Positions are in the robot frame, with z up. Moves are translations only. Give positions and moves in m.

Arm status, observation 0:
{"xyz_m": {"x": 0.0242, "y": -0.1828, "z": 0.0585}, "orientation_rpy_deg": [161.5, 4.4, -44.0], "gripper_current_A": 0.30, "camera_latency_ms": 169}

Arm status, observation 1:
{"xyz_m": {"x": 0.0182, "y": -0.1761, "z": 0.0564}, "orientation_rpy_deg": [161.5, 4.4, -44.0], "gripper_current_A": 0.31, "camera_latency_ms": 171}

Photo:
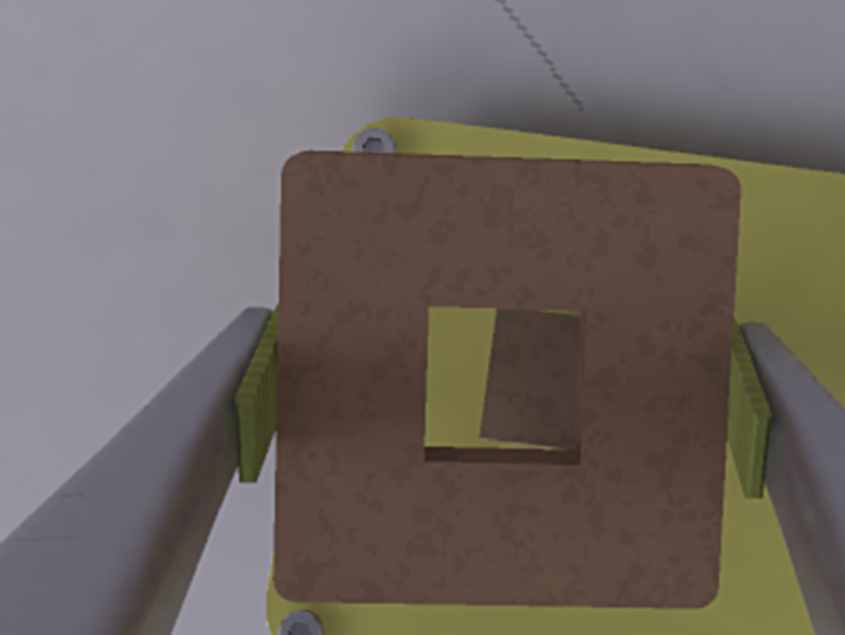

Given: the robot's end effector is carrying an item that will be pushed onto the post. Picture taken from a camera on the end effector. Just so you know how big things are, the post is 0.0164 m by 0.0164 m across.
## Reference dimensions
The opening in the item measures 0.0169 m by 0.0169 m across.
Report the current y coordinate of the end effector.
-0.1761
